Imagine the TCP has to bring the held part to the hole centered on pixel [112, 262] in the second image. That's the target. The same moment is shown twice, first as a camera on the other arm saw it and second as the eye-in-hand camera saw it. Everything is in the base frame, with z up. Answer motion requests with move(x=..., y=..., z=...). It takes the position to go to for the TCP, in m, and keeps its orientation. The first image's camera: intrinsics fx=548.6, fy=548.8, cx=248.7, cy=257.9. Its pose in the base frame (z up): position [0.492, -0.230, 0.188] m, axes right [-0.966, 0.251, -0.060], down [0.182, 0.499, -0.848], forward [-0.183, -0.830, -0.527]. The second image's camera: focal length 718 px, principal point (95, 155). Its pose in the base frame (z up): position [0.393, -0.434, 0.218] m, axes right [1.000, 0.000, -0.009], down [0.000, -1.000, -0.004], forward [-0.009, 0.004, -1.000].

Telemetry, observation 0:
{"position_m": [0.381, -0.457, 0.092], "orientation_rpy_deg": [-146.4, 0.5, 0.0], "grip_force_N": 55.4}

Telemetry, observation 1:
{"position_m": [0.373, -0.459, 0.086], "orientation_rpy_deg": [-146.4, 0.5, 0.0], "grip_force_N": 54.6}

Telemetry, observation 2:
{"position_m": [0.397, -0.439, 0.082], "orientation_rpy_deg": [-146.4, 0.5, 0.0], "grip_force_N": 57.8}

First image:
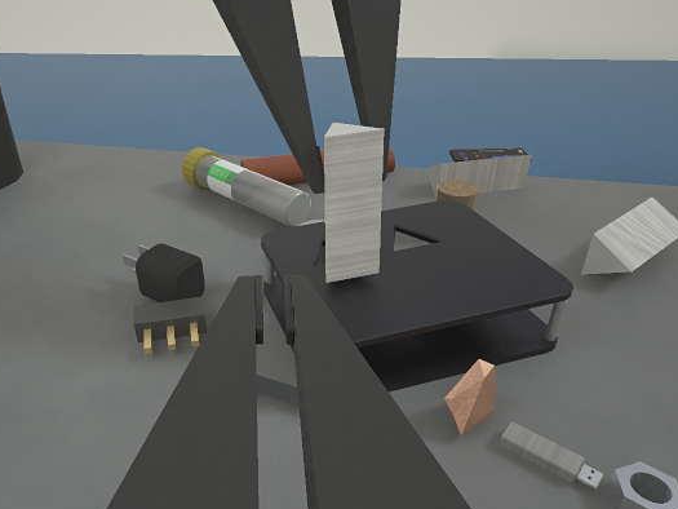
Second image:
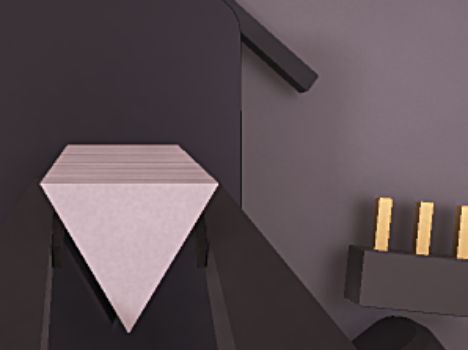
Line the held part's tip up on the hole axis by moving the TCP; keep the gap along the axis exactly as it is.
move(x=0.394, y=-0.461, z=0.082)
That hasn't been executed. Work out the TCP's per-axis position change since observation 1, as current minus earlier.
[0.024, 0.020, -0.004]
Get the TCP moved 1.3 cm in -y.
move(x=0.397, y=-0.452, z=0.082)
